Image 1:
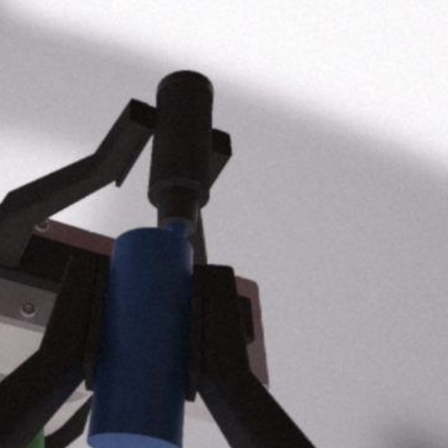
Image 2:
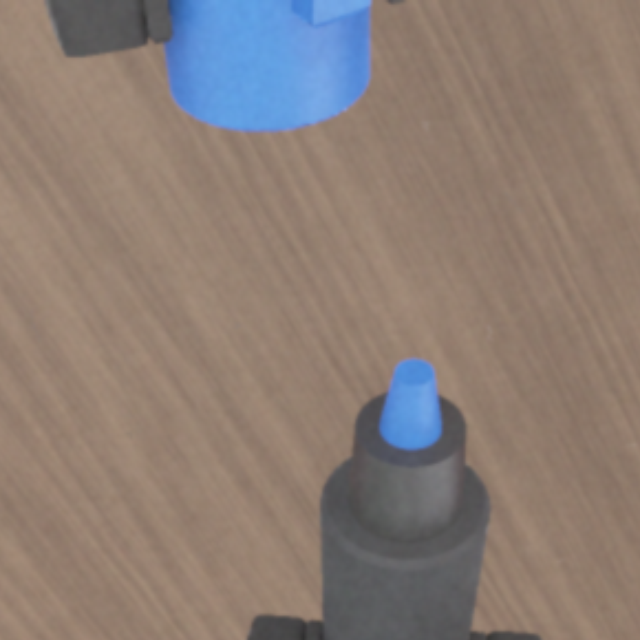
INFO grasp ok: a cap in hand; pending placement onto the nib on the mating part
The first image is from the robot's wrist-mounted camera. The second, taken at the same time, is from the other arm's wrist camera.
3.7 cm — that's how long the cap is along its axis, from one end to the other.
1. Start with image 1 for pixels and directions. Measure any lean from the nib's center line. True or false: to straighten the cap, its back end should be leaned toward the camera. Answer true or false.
false
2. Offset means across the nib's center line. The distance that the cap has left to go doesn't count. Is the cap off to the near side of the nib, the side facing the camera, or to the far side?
near
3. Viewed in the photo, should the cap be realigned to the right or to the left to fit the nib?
Right
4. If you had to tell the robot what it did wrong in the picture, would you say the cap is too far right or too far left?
I'd say it's too far left.
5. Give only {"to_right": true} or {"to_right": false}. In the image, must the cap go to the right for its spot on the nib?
{"to_right": true}
